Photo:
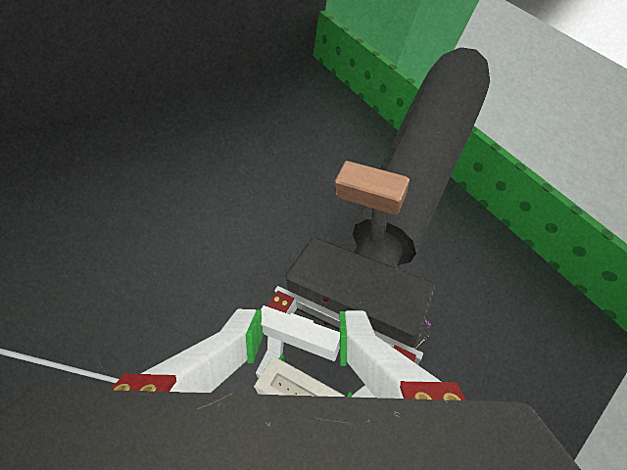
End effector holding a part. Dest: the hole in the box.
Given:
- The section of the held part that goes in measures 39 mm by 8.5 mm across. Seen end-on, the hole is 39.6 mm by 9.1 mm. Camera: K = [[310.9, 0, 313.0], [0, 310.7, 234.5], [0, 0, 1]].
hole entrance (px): (299, 393)
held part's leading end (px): (301, 339)
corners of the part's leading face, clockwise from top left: (270, 319), (340, 345), (334, 361), (263, 334)
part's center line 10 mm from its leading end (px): (298, 331)
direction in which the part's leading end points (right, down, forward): [0.10, 0.63, 0.77]
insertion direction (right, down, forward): [0.03, 0.68, 0.73]
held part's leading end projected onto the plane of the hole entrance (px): (306, 382)
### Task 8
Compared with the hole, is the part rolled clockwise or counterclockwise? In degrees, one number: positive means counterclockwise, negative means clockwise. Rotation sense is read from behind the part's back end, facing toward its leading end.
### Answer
5.9
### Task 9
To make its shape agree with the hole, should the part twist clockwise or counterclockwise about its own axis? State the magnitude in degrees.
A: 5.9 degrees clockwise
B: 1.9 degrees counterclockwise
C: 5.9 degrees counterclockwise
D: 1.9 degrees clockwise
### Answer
A
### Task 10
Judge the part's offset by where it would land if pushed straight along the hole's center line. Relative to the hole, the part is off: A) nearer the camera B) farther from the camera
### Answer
B
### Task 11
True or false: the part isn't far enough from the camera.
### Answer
False
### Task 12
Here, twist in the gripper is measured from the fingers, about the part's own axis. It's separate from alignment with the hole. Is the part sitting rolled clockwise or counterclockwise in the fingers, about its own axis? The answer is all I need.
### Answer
clockwise
